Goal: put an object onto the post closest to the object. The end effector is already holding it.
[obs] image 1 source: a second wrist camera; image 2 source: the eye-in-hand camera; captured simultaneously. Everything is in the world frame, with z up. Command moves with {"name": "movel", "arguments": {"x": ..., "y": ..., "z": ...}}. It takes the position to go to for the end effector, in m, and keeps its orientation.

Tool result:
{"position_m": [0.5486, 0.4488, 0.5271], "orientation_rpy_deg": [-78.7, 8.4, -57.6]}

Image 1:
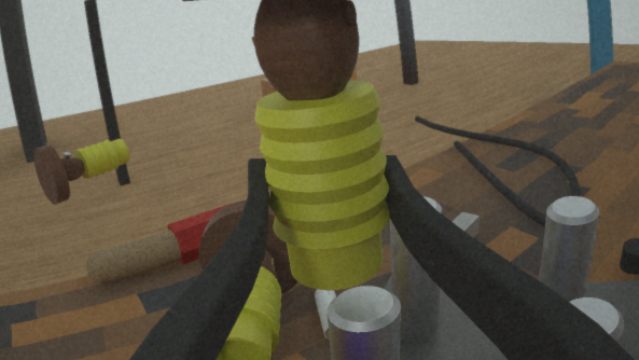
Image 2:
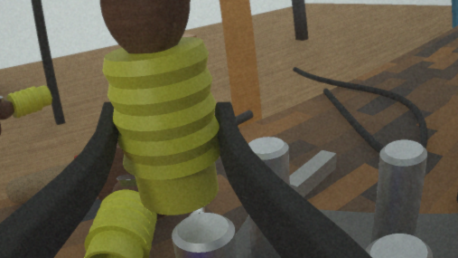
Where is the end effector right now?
[0.5486, 0.4488, 0.5271]
